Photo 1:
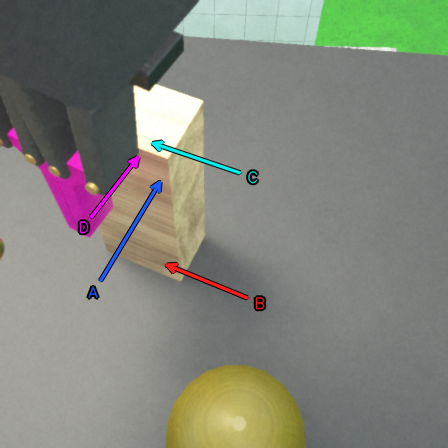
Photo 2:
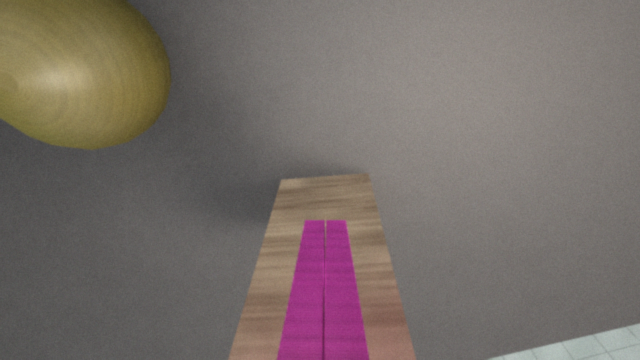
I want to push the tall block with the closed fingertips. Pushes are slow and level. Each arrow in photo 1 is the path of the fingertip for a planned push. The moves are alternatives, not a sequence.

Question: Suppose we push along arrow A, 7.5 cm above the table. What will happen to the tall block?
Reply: It starts to tip over.

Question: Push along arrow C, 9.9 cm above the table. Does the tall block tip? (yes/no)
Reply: yes
